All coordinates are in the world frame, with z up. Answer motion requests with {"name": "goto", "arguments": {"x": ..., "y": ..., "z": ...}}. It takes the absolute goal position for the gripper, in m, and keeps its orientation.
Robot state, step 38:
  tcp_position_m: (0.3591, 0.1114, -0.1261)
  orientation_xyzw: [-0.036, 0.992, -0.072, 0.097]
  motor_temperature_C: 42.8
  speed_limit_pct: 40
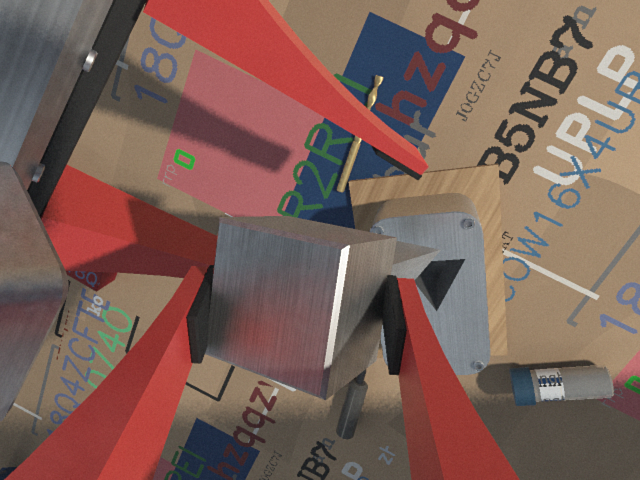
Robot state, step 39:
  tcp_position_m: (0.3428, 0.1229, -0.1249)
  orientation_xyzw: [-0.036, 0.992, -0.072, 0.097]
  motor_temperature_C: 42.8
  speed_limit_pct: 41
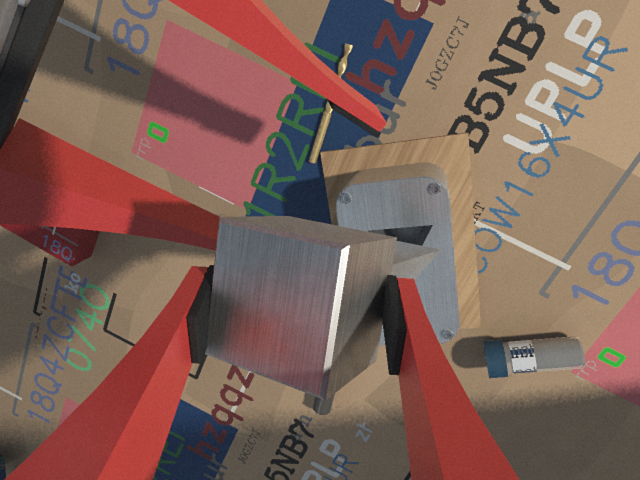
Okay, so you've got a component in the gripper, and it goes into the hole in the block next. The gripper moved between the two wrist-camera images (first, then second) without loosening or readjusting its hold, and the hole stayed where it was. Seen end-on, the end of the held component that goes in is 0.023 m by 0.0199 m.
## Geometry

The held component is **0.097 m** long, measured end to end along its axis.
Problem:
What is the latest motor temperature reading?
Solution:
42.8 C
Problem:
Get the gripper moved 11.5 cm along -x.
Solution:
{"name": "goto", "arguments": {"x": 0.2278, "y": 0.1229, "z": -0.1249}}
